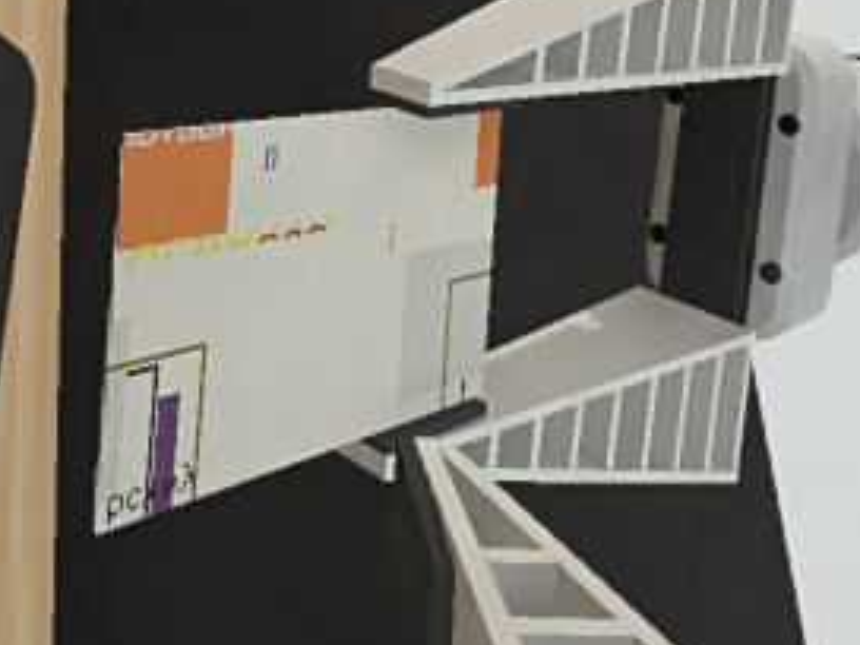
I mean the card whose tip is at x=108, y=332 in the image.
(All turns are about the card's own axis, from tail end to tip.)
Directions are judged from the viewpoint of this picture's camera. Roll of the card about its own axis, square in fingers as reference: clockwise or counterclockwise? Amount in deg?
4° counterclockwise
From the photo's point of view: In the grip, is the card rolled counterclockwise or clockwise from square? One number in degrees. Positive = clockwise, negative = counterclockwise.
-4
